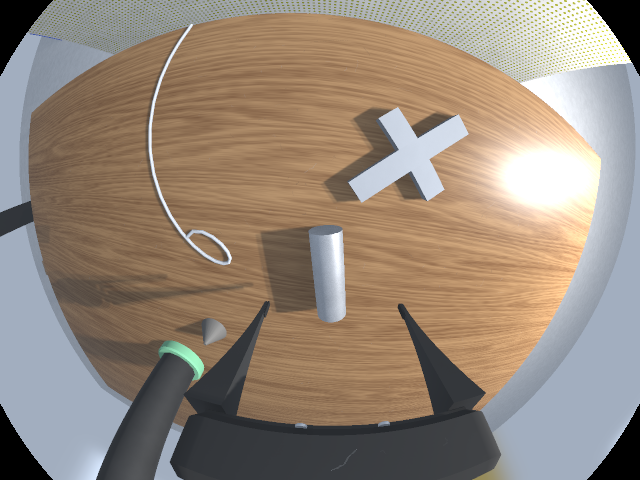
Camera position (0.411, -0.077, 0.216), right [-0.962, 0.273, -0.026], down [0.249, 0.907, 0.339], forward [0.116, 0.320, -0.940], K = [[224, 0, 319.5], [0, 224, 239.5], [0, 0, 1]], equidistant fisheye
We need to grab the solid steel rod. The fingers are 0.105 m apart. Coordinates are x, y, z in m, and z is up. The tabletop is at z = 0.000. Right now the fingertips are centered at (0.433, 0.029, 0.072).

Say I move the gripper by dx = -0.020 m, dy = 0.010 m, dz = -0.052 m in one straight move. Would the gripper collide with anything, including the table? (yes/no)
no

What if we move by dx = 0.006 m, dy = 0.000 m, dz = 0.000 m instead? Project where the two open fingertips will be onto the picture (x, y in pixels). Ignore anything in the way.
(263, 304) and (391, 307)

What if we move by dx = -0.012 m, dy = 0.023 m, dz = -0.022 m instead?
(295, 306) and (405, 306)

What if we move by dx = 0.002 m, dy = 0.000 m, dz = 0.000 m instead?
(267, 303) and (395, 306)

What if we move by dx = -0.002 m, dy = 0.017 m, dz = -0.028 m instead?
(284, 300) and (393, 301)
